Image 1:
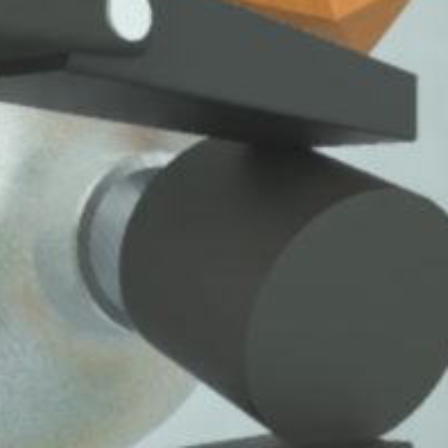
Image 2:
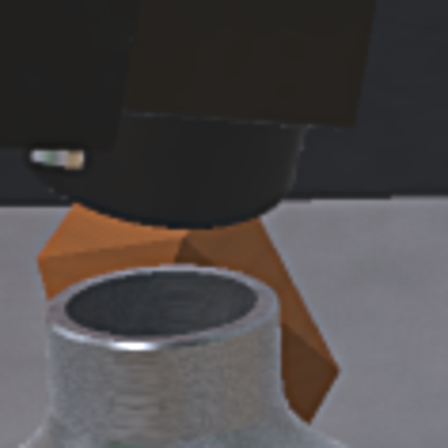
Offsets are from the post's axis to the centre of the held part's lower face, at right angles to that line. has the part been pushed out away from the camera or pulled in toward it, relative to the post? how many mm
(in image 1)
pulled in toward the camera, 0.8 mm

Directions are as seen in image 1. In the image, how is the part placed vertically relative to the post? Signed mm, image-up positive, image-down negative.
-0.9 mm

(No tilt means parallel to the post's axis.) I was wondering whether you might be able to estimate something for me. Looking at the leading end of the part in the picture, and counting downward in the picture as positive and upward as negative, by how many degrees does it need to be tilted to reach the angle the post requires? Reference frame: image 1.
+18°

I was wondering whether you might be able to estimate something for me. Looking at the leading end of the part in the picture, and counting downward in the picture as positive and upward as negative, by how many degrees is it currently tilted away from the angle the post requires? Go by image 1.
-18°

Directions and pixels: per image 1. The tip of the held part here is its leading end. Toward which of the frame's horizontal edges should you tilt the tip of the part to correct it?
Toward the bottom edge
